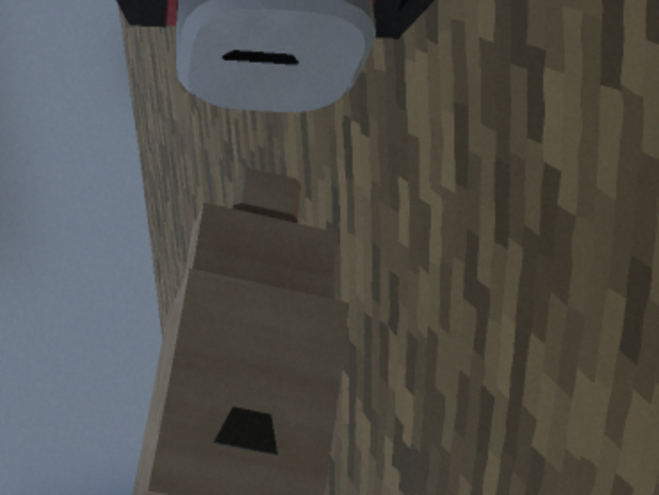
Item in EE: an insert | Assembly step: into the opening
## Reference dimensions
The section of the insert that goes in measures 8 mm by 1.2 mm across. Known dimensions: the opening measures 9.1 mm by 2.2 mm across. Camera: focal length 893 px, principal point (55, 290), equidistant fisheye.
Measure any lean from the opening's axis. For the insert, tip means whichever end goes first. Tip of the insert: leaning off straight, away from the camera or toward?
Away

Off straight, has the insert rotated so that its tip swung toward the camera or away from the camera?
Away from the camera

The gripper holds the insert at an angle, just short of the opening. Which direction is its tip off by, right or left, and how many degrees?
Right, 8 degrees

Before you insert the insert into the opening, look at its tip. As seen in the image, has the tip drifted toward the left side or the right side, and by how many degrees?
The right side, 8 degrees

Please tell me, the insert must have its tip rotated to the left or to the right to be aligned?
To the left.

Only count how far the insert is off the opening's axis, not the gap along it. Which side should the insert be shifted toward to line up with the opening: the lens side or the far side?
the lens side
